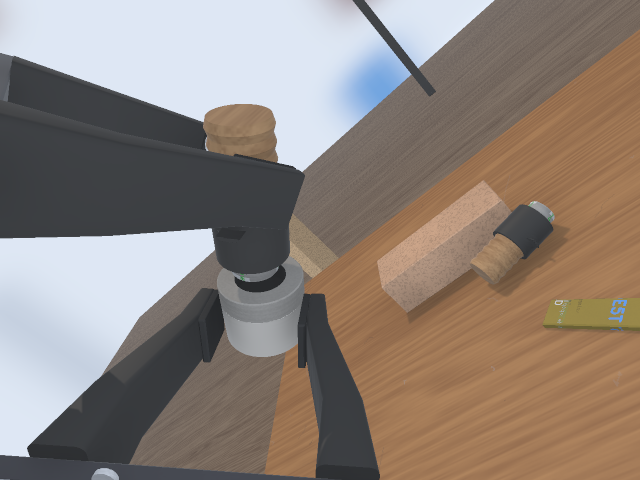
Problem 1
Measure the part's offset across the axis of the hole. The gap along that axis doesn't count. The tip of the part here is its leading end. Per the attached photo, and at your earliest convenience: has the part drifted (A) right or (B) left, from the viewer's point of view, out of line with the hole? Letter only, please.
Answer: B

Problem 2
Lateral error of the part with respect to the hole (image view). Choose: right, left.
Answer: Left

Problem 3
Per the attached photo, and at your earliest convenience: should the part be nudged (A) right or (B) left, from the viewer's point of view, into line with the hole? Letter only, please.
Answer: A

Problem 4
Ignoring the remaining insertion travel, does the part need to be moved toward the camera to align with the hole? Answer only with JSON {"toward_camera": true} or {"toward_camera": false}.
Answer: {"toward_camera": true}
